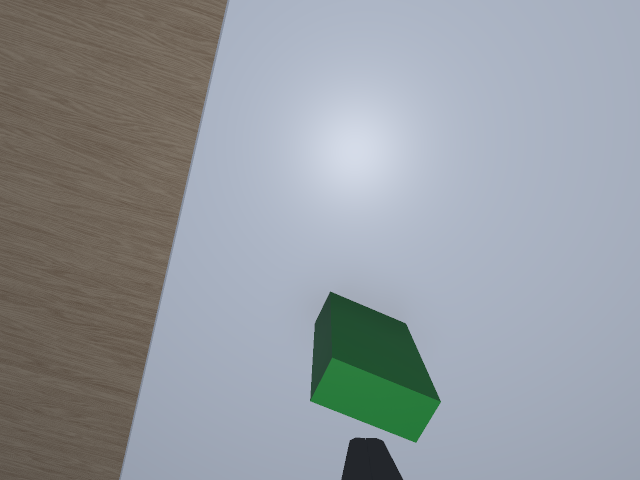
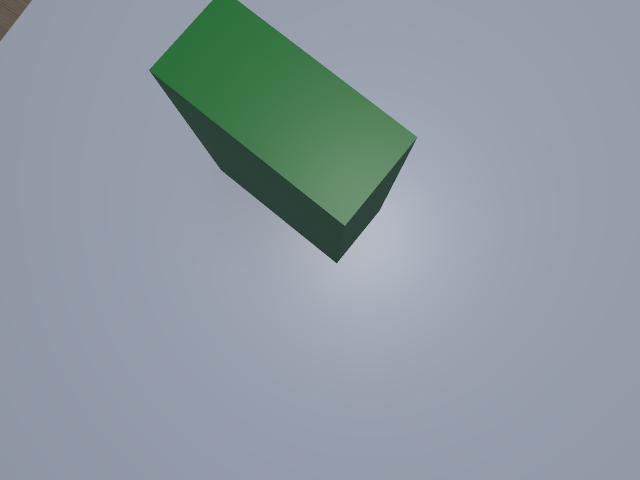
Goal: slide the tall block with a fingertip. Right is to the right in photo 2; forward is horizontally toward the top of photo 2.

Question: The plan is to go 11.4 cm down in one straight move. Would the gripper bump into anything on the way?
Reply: No
